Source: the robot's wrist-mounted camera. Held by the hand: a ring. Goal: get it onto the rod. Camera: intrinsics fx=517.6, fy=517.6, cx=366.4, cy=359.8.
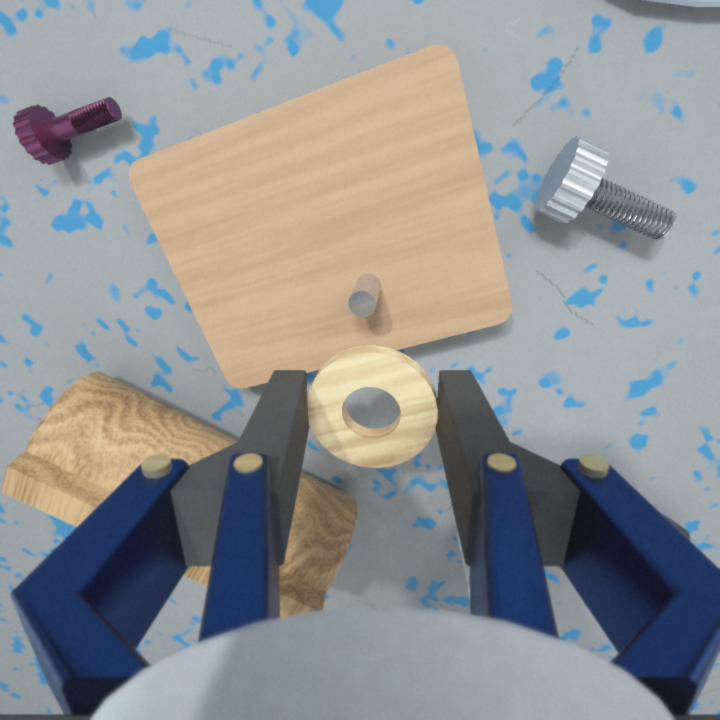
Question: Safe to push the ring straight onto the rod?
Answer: Not yet. Move the ring 9.0 mm to the left and 19.7 mm nearer to the camera. Then push it straight on.

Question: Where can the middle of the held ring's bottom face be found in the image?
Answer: (373, 403)

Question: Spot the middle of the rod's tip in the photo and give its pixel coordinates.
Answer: (362, 304)

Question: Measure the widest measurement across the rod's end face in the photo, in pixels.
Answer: 28 px

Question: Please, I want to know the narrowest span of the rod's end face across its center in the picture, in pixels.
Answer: 26 px

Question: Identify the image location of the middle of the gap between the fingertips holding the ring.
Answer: (372, 400)

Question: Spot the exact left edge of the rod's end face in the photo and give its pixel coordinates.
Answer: (348, 300)

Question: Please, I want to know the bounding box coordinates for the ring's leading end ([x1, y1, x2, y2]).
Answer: [310, 345, 436, 456]

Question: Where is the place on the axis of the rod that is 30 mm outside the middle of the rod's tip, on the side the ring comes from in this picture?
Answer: (343, 355)

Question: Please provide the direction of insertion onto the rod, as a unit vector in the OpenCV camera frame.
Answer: [0.11, -0.44, 0.89]

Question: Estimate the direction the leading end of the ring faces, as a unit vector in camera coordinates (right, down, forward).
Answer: [0.11, -0.41, 0.91]

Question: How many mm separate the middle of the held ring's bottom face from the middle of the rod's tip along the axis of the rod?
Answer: 12.9 mm

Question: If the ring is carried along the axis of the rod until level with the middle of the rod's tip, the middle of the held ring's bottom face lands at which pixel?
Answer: (378, 379)

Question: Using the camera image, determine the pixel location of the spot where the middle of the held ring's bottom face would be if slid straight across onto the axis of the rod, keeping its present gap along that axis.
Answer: (355, 323)
